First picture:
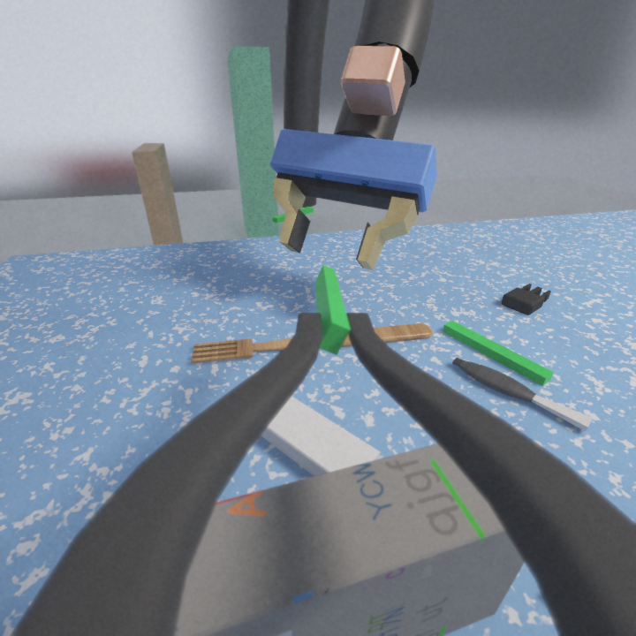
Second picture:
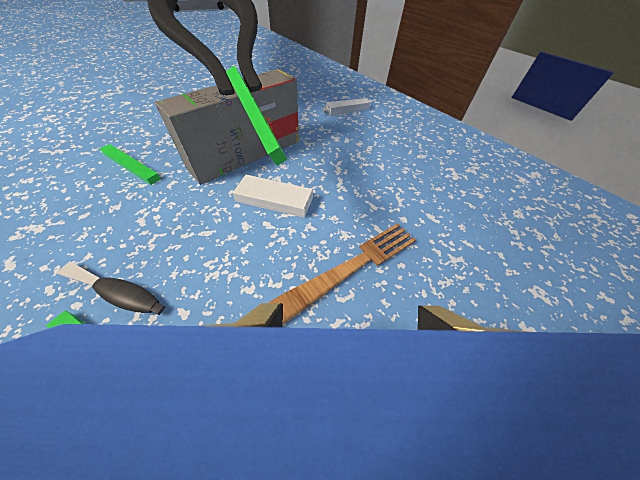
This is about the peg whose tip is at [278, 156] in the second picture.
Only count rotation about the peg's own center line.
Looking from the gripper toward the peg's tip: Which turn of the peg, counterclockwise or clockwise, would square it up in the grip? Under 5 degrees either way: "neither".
counterclockwise

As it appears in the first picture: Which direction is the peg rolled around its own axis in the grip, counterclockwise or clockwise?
clockwise

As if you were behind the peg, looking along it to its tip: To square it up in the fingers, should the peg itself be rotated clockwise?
no

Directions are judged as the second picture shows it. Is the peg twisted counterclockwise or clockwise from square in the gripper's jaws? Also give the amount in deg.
25 degrees counterclockwise
